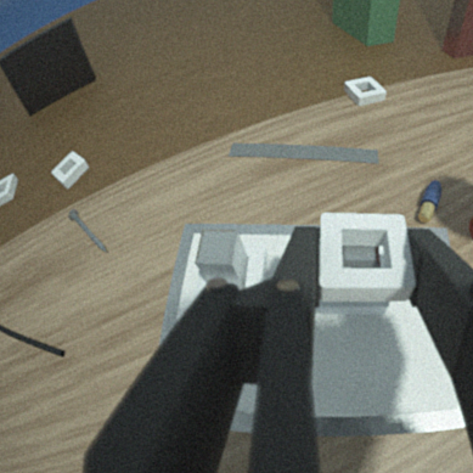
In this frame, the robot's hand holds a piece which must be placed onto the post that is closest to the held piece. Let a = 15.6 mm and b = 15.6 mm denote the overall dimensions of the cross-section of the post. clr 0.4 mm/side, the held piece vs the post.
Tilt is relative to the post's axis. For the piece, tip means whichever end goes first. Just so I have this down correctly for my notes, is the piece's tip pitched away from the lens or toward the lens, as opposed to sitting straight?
Toward

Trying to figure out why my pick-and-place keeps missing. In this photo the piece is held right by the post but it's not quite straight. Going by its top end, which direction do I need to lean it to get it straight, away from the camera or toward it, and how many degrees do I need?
Toward the camera, 6°

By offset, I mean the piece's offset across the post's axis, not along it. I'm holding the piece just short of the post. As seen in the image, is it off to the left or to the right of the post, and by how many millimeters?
To the right, 2 mm

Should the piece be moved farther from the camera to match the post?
Yes

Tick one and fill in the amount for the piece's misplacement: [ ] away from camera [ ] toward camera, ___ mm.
Toward camera, 8 mm
